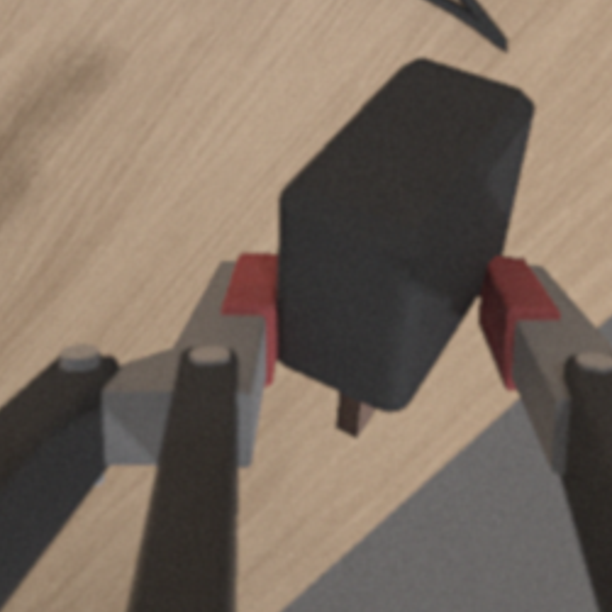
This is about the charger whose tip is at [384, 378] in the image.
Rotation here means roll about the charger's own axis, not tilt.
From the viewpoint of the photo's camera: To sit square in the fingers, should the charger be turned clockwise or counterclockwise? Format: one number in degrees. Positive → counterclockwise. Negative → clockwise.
28
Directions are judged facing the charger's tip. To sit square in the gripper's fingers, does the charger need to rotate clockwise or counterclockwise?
Clockwise
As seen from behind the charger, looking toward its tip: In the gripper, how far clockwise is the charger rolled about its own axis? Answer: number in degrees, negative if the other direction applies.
28
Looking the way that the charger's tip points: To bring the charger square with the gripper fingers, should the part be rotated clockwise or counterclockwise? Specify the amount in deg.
Counterclockwise, 28 deg
